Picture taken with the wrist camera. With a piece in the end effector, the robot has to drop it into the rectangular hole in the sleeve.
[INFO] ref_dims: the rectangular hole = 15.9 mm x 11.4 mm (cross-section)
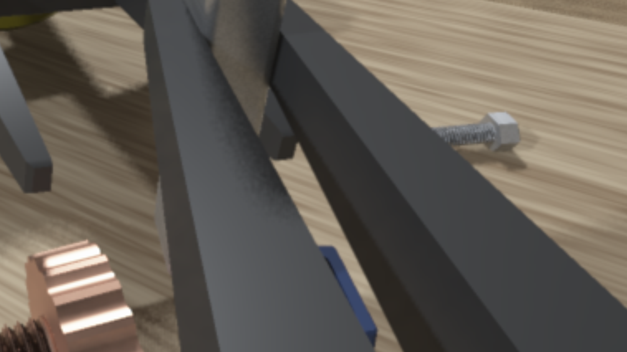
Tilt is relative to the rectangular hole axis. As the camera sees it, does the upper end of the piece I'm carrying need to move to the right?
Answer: No
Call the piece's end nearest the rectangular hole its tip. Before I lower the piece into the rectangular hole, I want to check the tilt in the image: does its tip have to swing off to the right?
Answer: Yes
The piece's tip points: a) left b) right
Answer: a
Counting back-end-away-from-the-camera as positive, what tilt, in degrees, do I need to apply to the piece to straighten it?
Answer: 3 degrees
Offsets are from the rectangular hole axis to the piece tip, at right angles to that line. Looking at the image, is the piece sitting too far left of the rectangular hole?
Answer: Yes
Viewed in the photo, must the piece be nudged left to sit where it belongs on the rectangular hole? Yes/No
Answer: No
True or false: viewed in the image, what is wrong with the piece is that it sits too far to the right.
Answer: False
